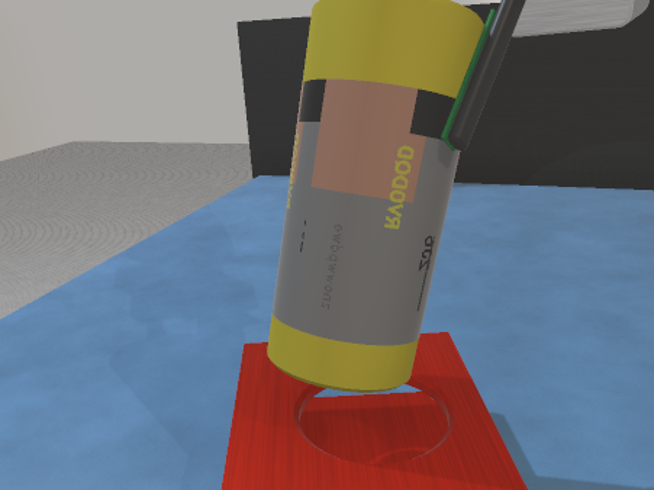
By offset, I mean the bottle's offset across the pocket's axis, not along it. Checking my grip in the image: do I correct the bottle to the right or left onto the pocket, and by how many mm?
Right, 14.0 mm
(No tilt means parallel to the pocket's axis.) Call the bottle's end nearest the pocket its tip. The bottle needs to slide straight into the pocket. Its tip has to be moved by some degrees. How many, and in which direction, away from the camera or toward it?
13.4 degrees, away from the camera.
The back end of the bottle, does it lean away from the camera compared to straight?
Yes
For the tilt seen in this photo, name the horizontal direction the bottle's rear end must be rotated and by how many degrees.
Left, 10.5°
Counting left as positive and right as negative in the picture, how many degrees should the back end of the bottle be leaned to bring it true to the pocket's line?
10.5°
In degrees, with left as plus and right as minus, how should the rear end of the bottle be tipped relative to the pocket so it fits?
+10.5°
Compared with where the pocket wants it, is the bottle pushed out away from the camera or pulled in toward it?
Pushed out
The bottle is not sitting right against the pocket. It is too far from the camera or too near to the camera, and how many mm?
Too far from the camera, by 5.3 mm.
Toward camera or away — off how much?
5.3 mm away from the camera.
